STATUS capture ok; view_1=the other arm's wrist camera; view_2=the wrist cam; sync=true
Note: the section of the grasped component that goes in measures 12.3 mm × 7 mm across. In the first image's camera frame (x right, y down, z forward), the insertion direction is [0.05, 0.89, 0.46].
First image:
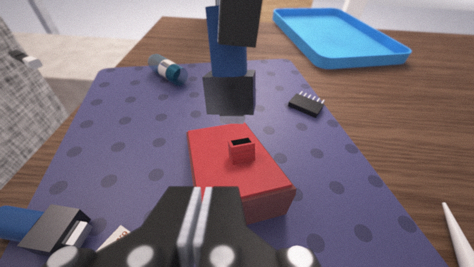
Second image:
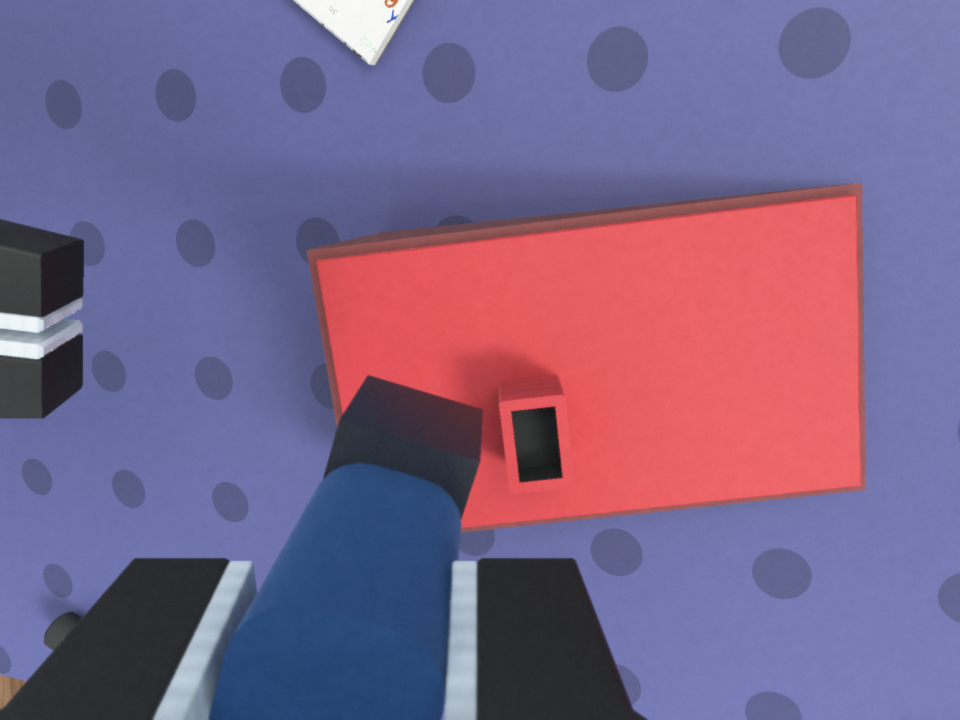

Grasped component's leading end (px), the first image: (233, 121)
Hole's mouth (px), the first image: (241, 141)
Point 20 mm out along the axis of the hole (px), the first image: (239, 113)
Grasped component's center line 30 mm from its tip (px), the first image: (229, 61)
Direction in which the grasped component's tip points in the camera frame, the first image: [0.05, 0.89, 0.46]
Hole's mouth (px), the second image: (537, 444)
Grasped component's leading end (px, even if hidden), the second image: (406, 457)
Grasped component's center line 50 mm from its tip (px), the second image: (330, 699)
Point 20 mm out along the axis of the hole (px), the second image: (544, 492)
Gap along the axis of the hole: 24 mm
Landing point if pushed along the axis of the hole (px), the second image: (421, 406)
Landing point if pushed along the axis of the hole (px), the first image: (235, 158)
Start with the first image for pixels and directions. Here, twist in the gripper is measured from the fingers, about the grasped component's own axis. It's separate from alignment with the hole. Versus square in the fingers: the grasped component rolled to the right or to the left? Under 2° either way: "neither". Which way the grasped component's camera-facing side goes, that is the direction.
Left
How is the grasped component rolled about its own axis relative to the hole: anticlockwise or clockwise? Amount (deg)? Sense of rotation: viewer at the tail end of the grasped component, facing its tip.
Clockwise, 24.1°
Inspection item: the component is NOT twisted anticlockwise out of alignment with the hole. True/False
True
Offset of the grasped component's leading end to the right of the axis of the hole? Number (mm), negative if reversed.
-4
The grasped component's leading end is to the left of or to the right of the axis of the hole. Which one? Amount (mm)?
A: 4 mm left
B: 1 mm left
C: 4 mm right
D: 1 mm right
A
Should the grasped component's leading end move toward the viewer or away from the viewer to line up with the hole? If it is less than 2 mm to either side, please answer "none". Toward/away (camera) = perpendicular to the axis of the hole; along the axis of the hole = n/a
Away
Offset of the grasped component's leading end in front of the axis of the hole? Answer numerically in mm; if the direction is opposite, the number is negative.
+20
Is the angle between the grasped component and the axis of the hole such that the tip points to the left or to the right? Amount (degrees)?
0.0°
